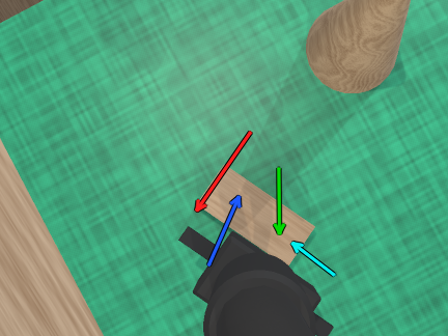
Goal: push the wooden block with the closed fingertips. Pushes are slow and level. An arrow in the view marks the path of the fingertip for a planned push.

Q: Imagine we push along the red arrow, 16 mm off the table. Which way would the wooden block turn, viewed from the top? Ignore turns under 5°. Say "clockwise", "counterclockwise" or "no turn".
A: counterclockwise
